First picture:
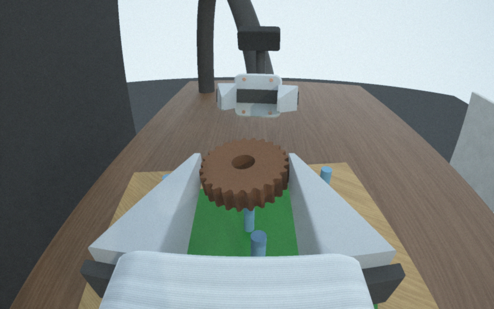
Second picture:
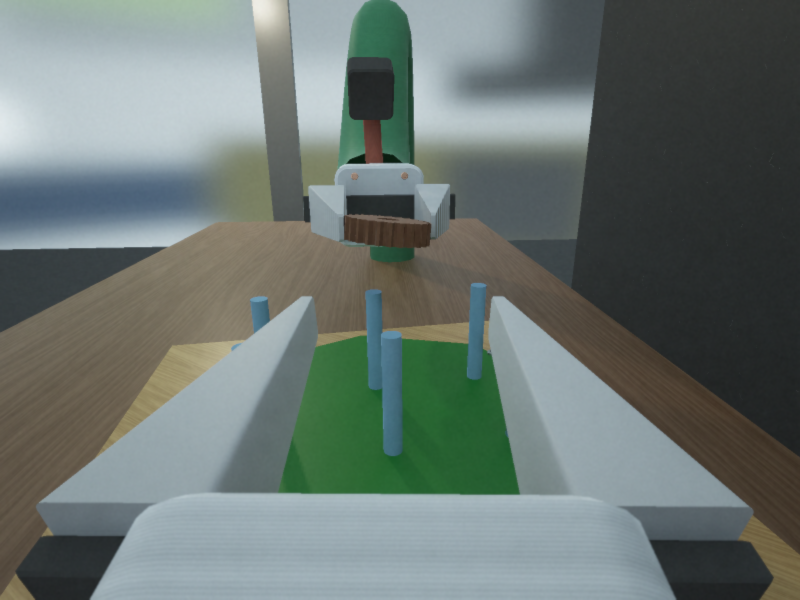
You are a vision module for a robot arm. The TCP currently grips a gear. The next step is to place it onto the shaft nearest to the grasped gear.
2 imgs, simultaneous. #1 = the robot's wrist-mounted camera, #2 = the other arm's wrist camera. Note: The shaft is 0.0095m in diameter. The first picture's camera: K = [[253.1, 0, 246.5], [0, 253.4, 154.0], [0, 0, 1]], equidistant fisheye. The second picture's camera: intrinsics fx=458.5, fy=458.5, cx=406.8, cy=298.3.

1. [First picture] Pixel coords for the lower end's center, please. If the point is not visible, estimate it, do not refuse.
[245, 179]

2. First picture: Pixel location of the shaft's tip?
[258, 235]

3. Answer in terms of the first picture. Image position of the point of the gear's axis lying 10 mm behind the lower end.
[243, 164]

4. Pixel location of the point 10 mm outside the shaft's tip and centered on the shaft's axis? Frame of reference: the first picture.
[259, 224]

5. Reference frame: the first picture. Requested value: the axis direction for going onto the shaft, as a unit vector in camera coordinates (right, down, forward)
[0.01, 0.86, 0.50]

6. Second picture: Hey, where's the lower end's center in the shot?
[386, 241]

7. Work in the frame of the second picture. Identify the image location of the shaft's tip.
[373, 291]

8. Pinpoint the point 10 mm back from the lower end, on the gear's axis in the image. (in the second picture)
[387, 222]

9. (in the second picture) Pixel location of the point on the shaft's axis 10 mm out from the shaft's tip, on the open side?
[373, 275]

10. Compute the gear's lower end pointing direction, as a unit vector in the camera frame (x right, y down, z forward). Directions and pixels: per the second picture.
[-0.09, 0.97, 0.23]

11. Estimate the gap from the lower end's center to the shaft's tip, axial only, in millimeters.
32.4 mm

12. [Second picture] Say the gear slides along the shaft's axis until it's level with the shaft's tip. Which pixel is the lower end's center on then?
[387, 297]

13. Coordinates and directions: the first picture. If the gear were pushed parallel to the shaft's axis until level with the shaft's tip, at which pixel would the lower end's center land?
[246, 221]

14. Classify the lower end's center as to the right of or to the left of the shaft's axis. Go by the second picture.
Right

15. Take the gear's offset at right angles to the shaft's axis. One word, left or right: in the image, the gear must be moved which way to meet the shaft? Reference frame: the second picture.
left

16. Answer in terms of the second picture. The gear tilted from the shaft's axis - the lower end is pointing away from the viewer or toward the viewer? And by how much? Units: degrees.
Toward, 5°

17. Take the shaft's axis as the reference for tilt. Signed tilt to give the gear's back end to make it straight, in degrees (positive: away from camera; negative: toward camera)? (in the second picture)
-5°

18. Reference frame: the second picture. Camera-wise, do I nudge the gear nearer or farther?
farther

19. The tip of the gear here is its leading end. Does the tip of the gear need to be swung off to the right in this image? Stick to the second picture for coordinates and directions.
Yes.

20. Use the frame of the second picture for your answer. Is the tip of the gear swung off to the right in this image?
No.

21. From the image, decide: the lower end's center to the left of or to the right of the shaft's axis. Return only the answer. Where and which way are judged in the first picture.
Left

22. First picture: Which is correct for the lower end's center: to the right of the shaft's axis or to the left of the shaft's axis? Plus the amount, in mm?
Left, 7.6 mm
